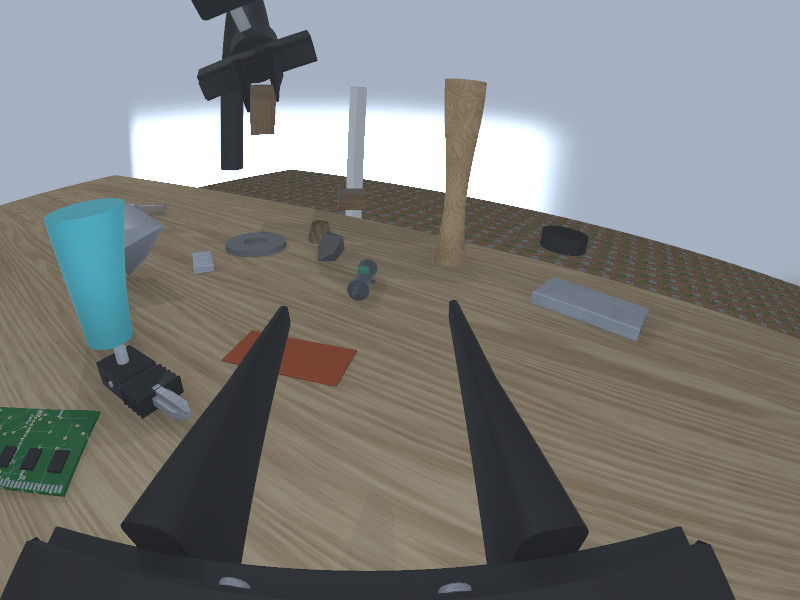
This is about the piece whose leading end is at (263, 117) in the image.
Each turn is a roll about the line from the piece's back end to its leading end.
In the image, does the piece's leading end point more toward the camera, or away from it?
toward

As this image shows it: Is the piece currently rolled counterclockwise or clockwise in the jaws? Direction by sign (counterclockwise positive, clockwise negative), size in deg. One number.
-21
